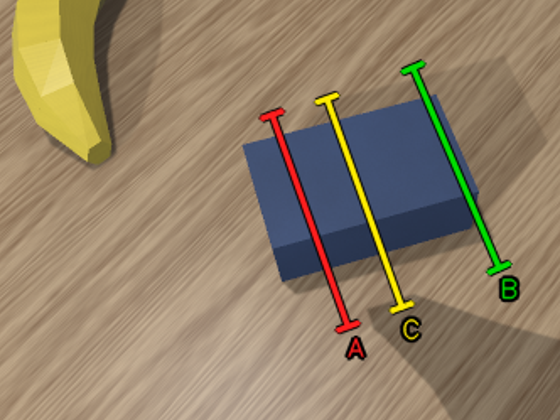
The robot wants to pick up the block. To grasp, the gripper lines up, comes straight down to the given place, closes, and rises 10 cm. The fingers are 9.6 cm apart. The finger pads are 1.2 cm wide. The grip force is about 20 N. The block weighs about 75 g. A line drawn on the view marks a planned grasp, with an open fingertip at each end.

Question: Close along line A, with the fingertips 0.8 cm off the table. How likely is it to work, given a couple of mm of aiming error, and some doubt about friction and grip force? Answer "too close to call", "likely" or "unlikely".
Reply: likely
